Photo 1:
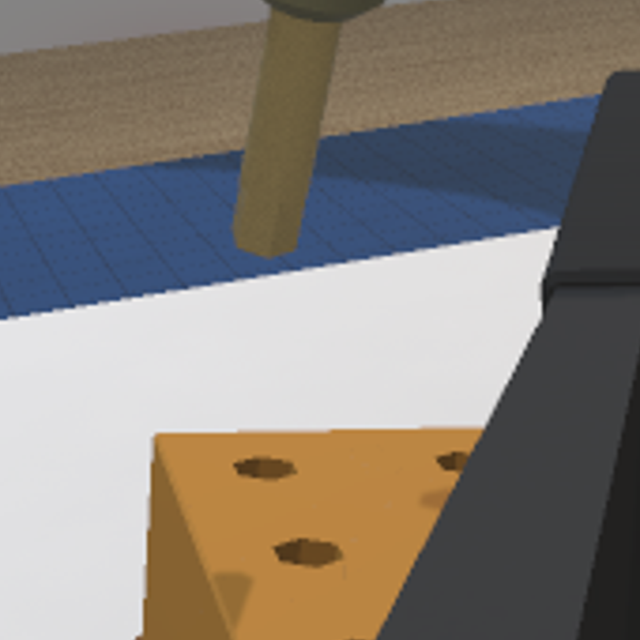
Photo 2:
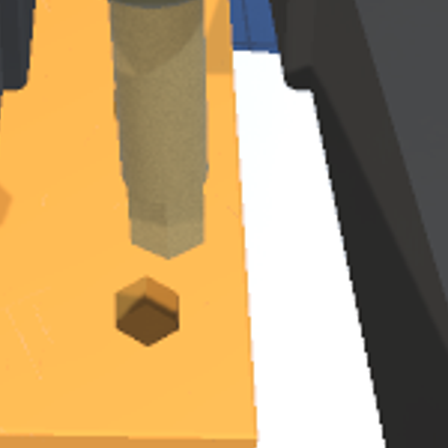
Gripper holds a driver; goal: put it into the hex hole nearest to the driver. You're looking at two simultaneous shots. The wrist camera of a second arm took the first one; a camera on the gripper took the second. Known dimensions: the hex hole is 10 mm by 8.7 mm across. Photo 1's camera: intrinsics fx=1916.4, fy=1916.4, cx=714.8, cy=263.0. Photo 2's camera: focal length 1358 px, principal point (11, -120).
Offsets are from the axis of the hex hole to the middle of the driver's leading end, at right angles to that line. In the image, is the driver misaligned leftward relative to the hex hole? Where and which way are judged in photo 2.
No

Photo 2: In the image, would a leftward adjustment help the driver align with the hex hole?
Yes

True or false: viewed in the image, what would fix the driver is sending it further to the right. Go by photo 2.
False

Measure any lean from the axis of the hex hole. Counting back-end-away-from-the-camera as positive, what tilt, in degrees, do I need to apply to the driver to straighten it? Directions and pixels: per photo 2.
-18 degrees

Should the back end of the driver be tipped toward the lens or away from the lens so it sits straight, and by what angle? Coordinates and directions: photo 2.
Toward the lens, 18°

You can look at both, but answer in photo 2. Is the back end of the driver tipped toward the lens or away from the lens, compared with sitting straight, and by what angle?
Away from the lens, 18°

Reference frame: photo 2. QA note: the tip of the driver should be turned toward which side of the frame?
Left

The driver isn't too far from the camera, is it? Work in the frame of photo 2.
No, it isn't.

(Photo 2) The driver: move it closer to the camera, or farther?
Farther
